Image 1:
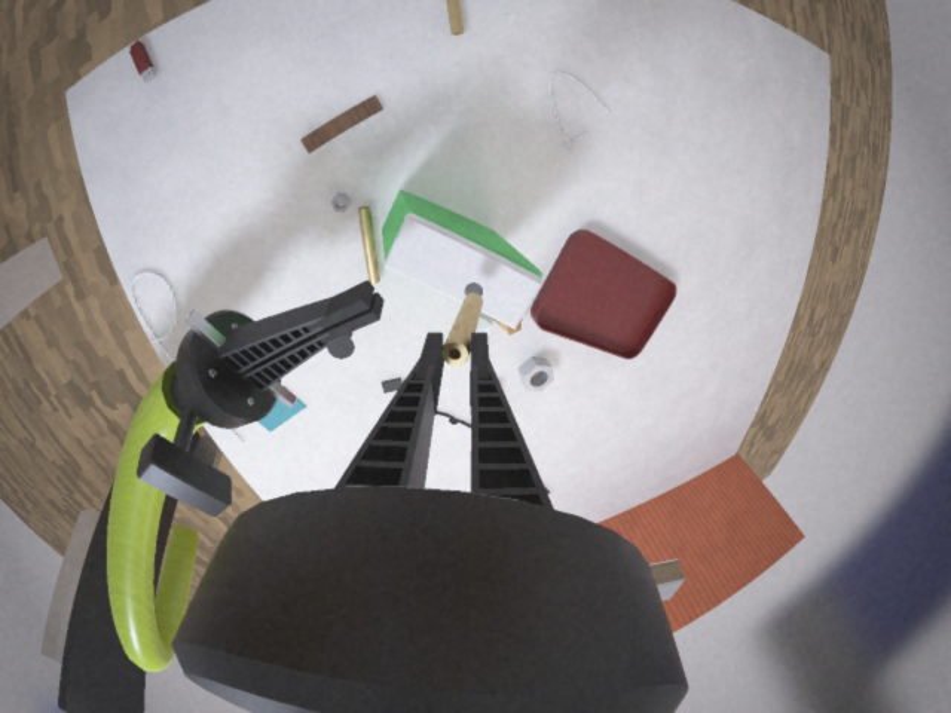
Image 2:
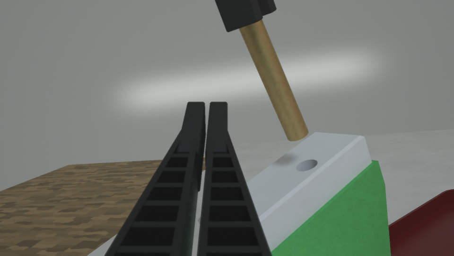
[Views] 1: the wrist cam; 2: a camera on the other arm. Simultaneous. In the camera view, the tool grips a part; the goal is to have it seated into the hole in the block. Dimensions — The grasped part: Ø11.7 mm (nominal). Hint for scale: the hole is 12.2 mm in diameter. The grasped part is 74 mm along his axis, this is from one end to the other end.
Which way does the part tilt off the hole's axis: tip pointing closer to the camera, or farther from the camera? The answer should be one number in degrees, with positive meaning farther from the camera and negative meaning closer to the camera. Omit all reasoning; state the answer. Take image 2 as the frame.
4.9

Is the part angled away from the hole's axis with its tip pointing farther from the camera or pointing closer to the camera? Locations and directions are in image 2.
Farther

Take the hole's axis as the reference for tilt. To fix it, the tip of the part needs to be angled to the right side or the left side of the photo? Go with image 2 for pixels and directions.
It needs to be angled to the left side.

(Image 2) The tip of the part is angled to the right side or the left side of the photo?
It is angled to the right side.
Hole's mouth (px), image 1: (473, 291)
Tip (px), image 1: (473, 302)
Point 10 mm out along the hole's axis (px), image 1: (473, 296)
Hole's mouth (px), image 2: (306, 165)
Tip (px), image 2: (298, 134)
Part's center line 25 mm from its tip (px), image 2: (280, 93)
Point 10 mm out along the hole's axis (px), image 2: (300, 149)
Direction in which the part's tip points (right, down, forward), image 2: [0.42, 0.83, 0.36]
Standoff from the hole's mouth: 0.018 m
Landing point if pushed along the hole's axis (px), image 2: (308, 165)
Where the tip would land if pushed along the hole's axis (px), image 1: (473, 293)

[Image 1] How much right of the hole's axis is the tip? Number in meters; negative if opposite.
0.000

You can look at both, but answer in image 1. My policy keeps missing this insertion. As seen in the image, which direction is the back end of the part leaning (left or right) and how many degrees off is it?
Left, 5.8 degrees

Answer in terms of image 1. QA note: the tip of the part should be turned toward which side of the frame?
Left
